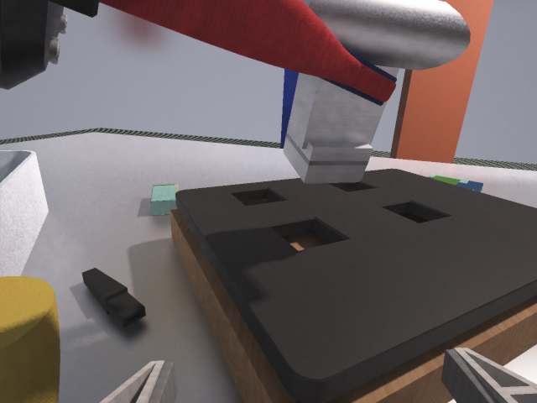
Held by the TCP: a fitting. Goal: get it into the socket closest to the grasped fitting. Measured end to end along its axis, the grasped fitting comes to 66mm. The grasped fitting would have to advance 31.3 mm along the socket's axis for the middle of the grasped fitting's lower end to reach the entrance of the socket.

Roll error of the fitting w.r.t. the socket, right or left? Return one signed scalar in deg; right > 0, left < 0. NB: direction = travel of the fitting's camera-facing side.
-9

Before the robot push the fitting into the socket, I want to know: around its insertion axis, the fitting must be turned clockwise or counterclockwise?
Counterclockwise

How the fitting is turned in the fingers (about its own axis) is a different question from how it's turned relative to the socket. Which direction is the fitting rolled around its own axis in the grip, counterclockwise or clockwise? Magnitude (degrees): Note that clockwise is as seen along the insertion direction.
9° clockwise

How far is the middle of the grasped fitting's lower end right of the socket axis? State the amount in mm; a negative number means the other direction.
2.7

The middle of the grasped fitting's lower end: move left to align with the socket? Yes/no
yes

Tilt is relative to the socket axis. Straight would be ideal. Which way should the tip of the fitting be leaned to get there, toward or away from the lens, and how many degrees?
Toward the lens, 14°

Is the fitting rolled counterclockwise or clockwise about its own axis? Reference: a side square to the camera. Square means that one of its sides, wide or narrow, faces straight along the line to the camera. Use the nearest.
counterclockwise
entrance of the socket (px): [307, 231]
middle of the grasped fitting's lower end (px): [319, 167]
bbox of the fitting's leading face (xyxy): [284, 154, 358, 183]
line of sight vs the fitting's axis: 64°
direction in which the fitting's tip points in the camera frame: [-0.15, 0.81, 0.56]
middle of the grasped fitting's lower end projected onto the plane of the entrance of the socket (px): [313, 231]
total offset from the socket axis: 2.7 mm
